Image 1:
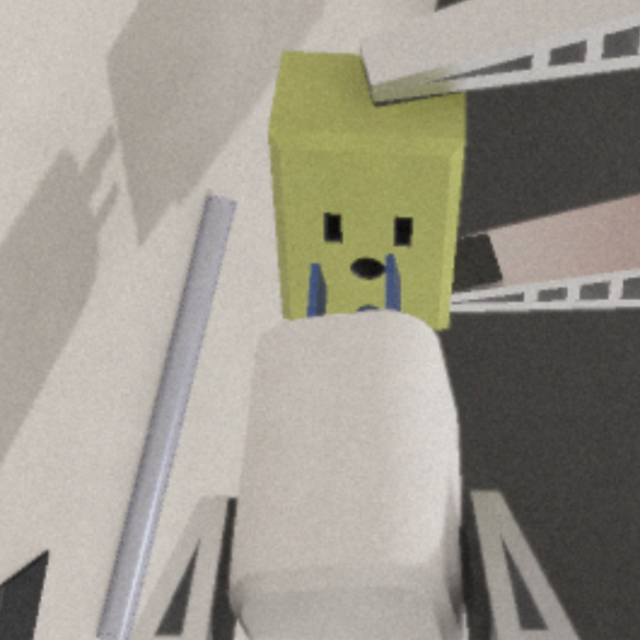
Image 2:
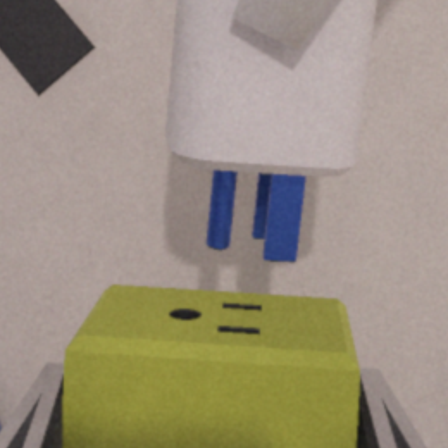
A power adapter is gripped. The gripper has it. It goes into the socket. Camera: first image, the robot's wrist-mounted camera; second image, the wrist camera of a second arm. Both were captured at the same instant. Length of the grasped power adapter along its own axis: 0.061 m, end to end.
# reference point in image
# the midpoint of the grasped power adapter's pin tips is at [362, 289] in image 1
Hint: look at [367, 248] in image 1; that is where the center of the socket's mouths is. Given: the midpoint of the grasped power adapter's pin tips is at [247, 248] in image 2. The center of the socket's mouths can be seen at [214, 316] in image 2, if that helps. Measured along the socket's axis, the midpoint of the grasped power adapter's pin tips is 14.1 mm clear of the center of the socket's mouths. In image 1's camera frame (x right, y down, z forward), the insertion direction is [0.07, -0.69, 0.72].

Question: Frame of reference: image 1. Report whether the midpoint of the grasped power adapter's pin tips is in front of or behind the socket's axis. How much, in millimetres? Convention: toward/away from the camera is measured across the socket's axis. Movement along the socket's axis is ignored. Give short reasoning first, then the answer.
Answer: Image 1: leading end at [362, 289], socket at [367, 248]
Image 2: leading end at [247, 248], socket at [214, 316]
Let g be the gap along the axis, d the offset away from image 1's camera, and s the offset to the right in image 1
s ≈ -0.4 mm
In image 1 it looks 7.1 mm out along the axis: 0.77 g + 0.64 d = 7.1
In image 2 it looks 5.8 mm across the axis (right is positive): -0.99 d - 0.12 s = 5.8
Solving: g = 14.0 mm, d = -5.8 mm
So: In front, 5.8 mm
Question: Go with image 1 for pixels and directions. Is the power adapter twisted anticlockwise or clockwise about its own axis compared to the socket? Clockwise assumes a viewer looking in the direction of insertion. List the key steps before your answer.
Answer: Across its leading end, its midline runs from [321, 294] to [402, 284]
Matched to the socket, that would run from [320, 288] to [403, 290]
So it's rolled about 12° anticlockwise
So: Anticlockwise
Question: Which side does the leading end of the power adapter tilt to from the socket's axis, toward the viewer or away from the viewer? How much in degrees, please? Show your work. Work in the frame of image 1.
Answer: If it were straight, the power adapter would be seen about 52° from end-on
It's seen about 49° from end-on
Its back end leans 52 - 49 = 3° toward the viewer, so its leading end points away from the viewer
So: Away, 3°
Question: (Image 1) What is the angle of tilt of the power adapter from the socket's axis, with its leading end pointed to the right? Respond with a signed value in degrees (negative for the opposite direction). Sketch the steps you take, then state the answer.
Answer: Leading end at [362, 289]
50 mm back along its center line: [353, 565]
If it were straight, that would be at [337, 574]
The difference has a component of 15.6 px to the right
At about 7.21 px/mm, that's 15.6 / 7.21 = 2.2 mm
Its back end leans asin(2.2 / 50) = 3° that way, so its leading end points to the left
So: -3
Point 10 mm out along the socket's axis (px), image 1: [364, 291]
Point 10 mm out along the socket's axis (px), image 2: [216, 266]
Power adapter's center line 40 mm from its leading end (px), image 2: [268, 45]
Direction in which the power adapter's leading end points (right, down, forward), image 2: [-0.10, 0.99, 0.14]
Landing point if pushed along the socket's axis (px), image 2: [244, 317]
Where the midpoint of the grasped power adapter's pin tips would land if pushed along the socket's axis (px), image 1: [367, 227]
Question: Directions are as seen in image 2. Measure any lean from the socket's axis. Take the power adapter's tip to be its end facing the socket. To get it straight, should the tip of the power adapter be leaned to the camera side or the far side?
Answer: Lean it 3° to the camera side.
